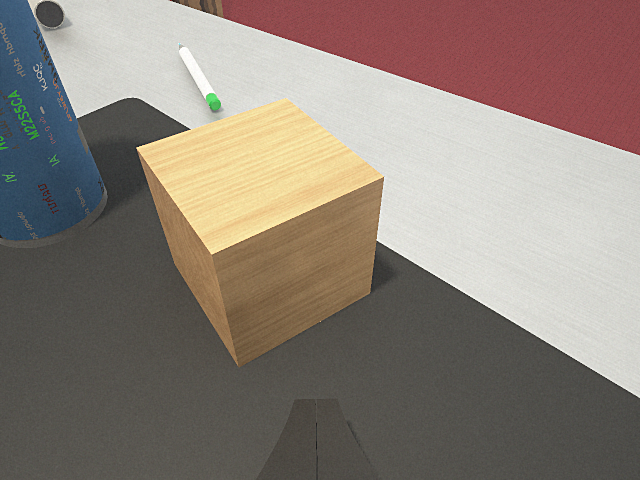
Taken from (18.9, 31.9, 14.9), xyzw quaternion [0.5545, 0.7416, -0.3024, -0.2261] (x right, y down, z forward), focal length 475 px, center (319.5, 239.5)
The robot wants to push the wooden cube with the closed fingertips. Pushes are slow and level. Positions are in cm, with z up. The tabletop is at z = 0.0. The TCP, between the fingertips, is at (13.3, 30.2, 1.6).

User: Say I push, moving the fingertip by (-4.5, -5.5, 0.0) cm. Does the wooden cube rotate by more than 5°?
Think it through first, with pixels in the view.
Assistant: The push goes from (316, 418) to (210, 265).
In the view, it goes mostly up.
The center of mass is at (263, 226). Projected to the push's height, it's at (266, 252).
The push's line passes left of the center of mass.
Pushing up, left of the center of mass, turns it clockwise.
Answer: Yes.
